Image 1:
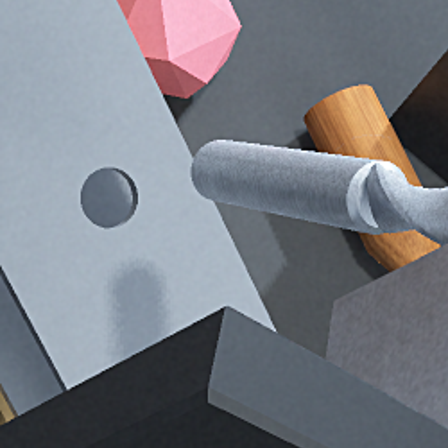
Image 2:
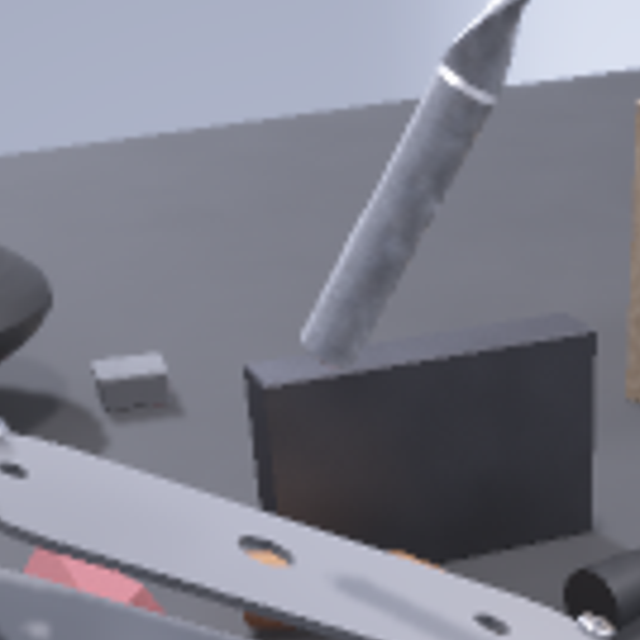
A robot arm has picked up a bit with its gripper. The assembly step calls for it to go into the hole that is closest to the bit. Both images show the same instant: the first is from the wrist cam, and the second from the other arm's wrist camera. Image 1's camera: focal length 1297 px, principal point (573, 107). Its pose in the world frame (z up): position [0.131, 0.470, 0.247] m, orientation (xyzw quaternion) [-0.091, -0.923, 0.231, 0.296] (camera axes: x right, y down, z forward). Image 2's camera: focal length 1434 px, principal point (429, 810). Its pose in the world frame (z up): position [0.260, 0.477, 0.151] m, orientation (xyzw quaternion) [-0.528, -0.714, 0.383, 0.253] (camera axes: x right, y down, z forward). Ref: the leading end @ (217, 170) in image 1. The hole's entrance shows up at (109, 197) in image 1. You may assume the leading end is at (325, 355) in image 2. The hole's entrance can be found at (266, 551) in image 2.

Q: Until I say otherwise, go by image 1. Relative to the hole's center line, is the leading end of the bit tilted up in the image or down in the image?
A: up
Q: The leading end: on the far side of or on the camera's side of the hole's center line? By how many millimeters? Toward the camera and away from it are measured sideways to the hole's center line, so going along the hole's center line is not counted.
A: camera's side, 0.4 mm
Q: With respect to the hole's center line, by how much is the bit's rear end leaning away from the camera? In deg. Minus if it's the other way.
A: -6
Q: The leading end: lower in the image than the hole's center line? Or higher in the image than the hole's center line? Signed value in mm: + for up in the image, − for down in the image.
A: 2.3
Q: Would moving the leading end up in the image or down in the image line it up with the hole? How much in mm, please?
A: down, 2.3 mm
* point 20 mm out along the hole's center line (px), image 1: (175, 190)
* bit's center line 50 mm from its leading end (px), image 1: (416, 204)
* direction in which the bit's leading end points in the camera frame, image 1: [-0.66, -0.04, 0.75]
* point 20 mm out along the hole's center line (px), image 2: (310, 438)
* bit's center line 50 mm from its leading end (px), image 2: (497, 27)
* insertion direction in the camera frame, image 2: [-0.39, 0.79, 0.48]
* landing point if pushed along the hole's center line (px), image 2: (252, 545)
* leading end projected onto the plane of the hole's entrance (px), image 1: (106, 183)
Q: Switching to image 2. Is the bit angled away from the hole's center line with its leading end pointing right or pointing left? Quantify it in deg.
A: left, 6 deg
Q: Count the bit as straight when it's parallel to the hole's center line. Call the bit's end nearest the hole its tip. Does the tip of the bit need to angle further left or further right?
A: Further right
